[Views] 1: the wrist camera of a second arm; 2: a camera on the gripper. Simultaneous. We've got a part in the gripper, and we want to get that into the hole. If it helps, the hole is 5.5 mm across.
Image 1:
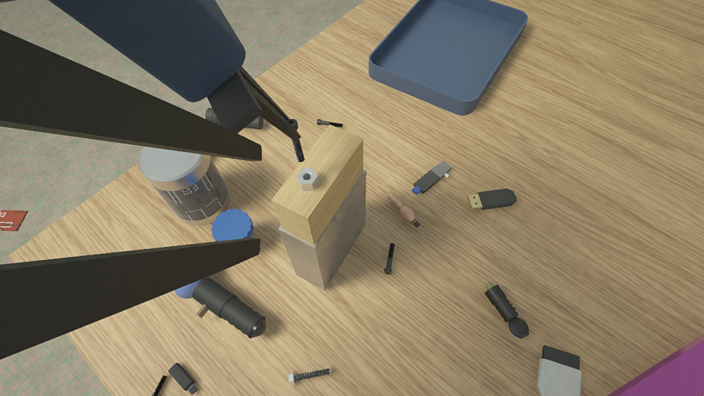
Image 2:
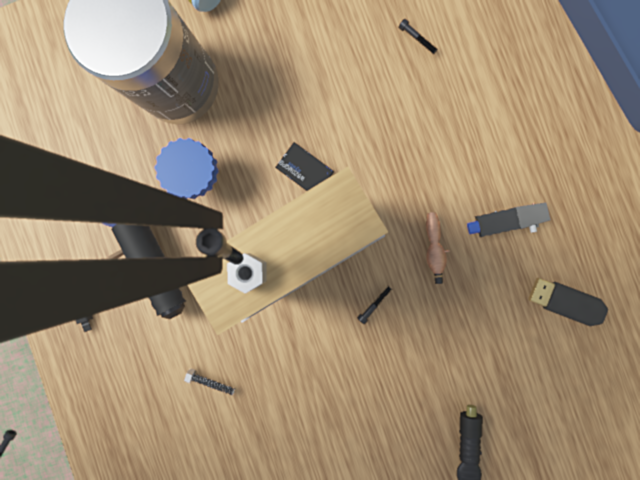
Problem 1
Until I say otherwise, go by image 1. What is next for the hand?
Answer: Swing the part's tail end 2° right and 10° towards the camera, pivoting on its leading end. Shift the part 2 mm right and 6 mm towards the camera. Then push it straight in.

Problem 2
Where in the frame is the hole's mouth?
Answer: [307, 175]

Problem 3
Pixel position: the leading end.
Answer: [301, 160]

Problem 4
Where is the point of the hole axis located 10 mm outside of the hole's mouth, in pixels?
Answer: [305, 167]

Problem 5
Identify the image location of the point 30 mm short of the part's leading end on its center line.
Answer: [291, 124]

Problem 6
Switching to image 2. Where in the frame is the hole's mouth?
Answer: [244, 273]

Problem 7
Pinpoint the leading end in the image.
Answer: [237, 258]

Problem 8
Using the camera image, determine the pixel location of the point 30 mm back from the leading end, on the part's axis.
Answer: [210, 242]

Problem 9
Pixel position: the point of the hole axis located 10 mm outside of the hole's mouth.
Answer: [237, 275]

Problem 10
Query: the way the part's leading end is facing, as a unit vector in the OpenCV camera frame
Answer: [0.05, 0.19, 0.98]

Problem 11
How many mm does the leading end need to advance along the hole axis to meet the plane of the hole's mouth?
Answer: 11 mm

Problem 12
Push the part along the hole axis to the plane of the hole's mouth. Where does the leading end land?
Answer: [244, 257]

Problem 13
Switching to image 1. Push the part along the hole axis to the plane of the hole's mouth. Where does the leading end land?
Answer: [303, 169]

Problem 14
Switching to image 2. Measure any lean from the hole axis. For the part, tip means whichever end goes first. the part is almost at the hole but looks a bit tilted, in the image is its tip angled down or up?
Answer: its tip is angled down.

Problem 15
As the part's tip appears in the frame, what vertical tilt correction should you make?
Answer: Tip tilted up
